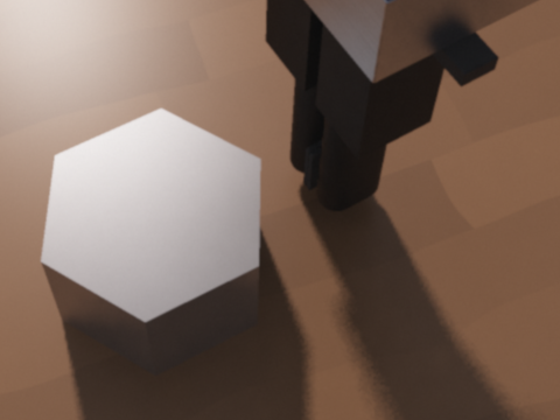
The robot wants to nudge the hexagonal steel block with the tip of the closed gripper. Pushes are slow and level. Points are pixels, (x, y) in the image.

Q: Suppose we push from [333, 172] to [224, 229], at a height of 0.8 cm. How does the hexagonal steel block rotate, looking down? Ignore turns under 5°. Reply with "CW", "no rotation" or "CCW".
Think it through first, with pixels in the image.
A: In the image, it goes mostly left.
The center of mass is at [158, 241]. Projected to the push's height, it's at [161, 261].
The push's line passes through the center of mass.
Pushing left, through the center of mass, slides it with almost no turn.
Answer: no rotation
